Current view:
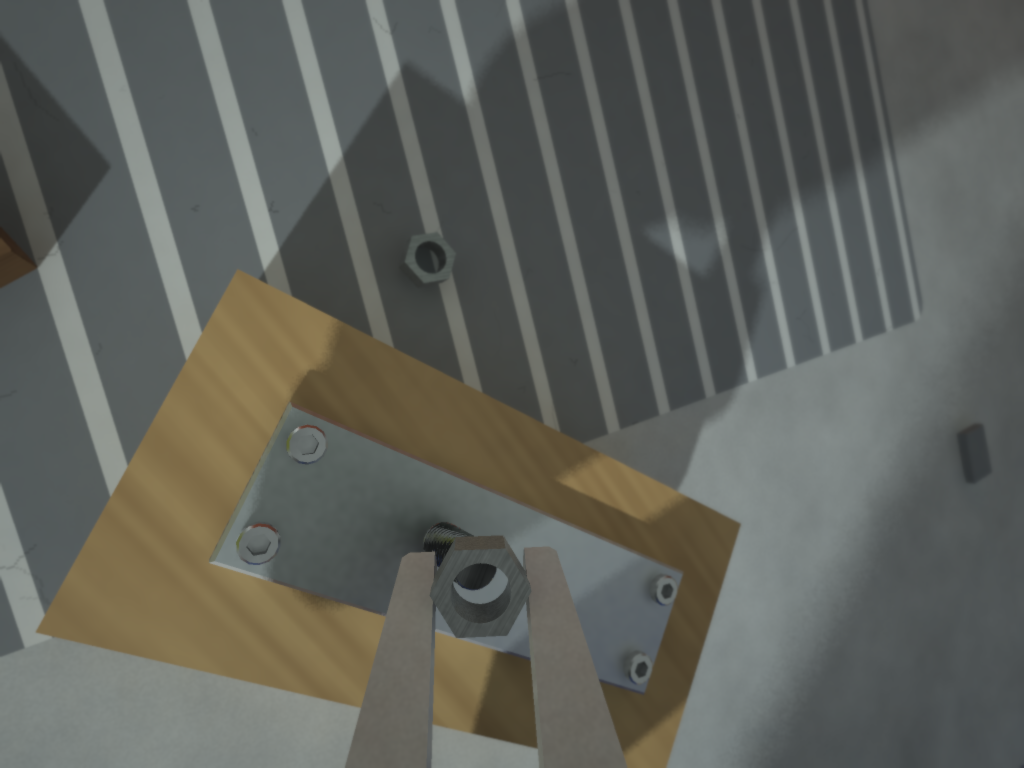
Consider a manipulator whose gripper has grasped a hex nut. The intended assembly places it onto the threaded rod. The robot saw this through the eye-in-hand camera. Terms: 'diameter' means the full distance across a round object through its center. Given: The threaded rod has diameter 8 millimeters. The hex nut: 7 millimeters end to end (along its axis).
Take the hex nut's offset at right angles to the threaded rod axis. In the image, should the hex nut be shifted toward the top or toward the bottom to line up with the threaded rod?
Toward the top
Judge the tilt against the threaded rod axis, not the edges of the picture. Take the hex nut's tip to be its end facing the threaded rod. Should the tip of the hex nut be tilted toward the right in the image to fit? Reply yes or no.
no
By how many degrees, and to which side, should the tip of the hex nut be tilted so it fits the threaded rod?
22° to the left
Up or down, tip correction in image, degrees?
Down 3°
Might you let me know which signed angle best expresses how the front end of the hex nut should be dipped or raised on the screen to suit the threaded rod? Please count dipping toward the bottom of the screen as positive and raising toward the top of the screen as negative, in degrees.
+3°
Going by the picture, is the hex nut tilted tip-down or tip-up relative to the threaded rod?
tip-up
